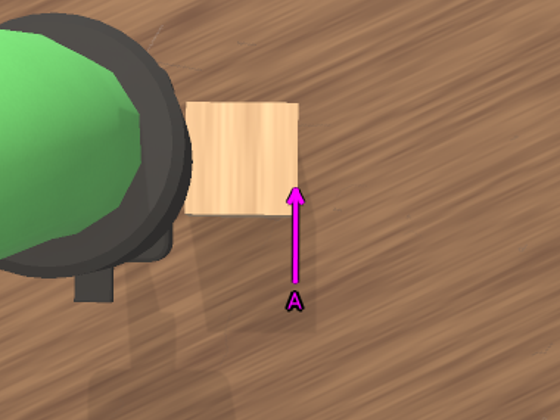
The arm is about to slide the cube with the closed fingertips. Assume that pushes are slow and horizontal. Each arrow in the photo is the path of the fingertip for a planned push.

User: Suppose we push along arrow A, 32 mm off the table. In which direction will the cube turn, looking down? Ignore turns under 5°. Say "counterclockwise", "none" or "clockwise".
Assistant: counterclockwise
